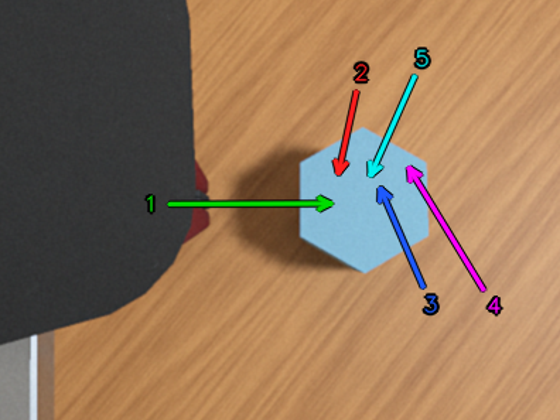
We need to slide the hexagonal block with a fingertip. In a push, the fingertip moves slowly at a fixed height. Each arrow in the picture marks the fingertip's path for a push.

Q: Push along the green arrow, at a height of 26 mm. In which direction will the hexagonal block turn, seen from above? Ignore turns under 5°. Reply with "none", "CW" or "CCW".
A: none
